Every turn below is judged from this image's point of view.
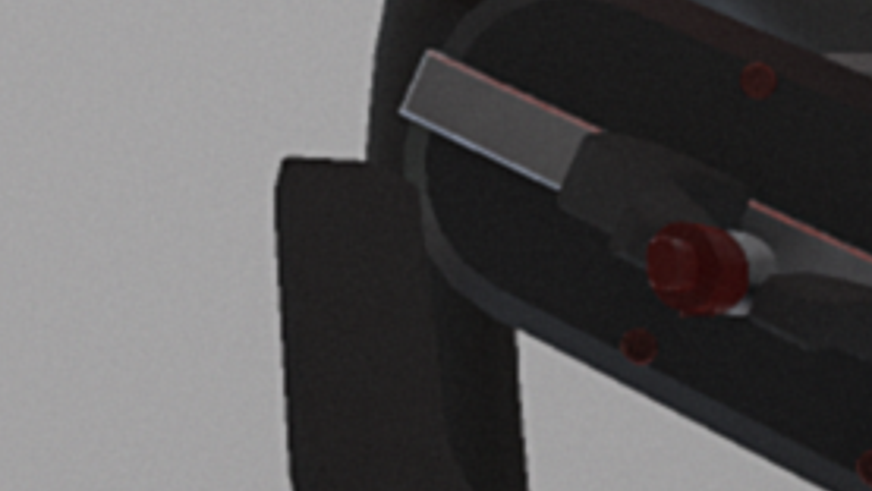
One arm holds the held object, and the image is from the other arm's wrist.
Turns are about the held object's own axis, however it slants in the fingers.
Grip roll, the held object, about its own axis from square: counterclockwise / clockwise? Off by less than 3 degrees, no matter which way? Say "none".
counterclockwise
